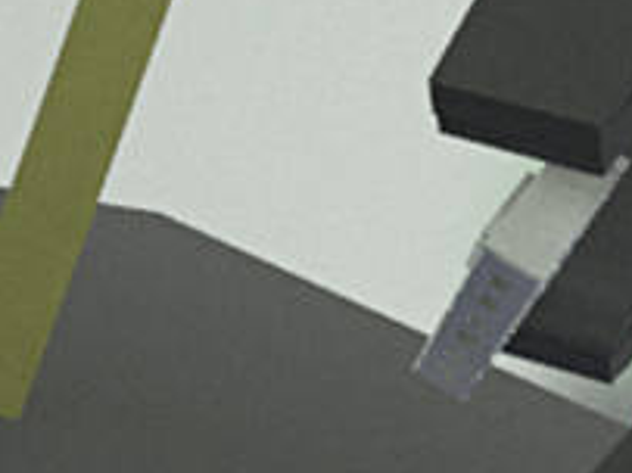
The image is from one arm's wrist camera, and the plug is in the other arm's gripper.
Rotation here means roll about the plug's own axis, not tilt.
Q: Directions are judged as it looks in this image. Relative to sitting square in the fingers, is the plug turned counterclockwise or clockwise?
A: Clockwise
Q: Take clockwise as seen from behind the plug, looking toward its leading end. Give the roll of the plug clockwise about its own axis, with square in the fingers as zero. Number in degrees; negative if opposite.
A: -26
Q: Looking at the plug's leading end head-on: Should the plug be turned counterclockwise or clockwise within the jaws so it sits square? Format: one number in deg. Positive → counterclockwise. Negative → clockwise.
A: 26
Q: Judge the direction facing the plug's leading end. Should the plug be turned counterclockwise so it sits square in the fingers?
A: Yes
